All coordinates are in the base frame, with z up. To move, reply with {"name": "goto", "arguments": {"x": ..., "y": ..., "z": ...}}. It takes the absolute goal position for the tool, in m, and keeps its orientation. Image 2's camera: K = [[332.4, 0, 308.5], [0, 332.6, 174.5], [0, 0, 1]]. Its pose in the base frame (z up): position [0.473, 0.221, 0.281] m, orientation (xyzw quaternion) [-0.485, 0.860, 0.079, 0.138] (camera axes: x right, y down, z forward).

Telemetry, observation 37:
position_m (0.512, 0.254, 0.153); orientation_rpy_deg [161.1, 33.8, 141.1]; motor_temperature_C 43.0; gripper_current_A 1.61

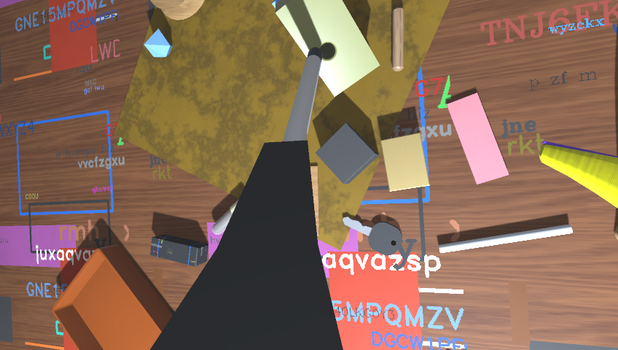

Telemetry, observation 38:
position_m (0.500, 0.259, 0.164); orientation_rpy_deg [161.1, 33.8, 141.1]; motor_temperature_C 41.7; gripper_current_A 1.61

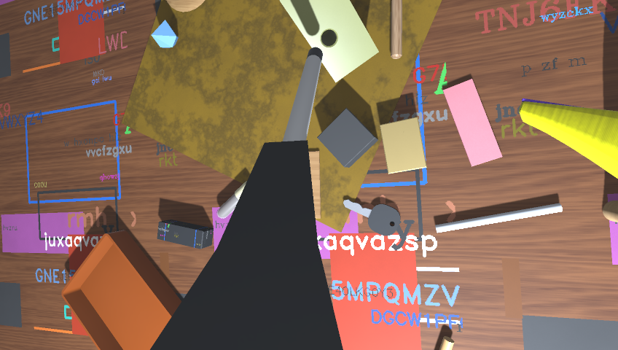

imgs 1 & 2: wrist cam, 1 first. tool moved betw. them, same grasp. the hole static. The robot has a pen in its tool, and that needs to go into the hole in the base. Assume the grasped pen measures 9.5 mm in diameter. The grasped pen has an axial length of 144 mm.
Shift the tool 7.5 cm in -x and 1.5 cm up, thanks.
{"name": "goto", "arguments": {"x": 0.425, "y": 0.259, "z": 0.179}}
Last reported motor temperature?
41.7 C
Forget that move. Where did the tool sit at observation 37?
(0.512, 0.254, 0.153)
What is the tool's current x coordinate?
0.500 m
